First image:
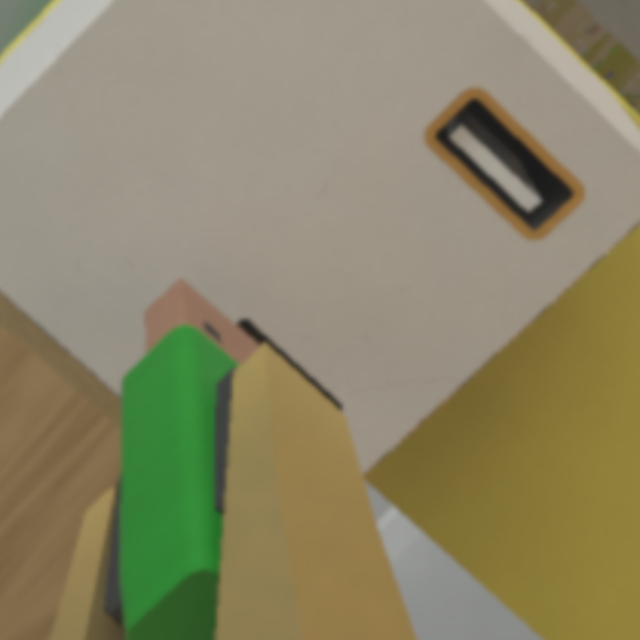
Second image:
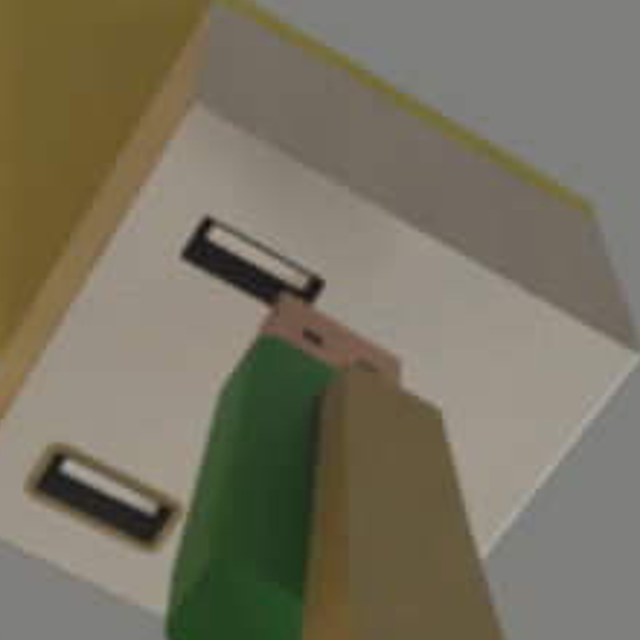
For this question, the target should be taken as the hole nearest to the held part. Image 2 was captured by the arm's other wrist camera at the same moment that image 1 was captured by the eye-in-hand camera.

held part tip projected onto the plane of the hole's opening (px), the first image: [213, 314]
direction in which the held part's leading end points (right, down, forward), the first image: [-0.03, -0.30, 0.95]

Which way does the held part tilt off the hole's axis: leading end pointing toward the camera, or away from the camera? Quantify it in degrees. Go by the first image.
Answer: 2.9° toward
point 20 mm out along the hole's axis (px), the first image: [283, 492]
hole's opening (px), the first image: [276, 379]
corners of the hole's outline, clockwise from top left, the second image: [205, 213], [328, 281], [300, 323], [177, 257]
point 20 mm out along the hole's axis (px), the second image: [242, 380]

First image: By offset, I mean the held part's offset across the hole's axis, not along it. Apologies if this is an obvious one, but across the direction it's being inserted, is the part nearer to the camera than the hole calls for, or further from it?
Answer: nearer

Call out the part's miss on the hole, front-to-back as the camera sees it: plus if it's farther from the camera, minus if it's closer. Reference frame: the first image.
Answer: -6.2 mm
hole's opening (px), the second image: [253, 269]
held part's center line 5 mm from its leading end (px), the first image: [216, 366]
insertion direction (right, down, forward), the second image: [-0.01, -0.45, 0.89]
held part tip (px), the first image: [213, 338]
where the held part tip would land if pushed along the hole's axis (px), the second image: [330, 318]
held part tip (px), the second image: [330, 344]

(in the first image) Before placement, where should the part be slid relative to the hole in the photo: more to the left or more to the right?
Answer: It should be slid more to the right.

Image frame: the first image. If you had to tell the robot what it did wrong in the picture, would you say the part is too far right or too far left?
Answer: I'd say it's too far left.
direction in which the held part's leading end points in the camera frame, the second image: [0.05, -0.41, 0.91]
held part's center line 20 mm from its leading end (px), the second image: [313, 459]

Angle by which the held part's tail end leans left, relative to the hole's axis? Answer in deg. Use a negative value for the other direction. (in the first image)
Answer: -2.9

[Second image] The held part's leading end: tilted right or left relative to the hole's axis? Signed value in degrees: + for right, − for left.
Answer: 3.6

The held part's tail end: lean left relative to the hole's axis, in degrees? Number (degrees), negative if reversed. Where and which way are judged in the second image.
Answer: 3.6

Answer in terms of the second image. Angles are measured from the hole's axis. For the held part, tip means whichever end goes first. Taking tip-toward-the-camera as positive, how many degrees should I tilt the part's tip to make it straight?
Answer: 2.0 degrees

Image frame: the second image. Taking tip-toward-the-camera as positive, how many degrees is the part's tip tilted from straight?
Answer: -2.0 degrees
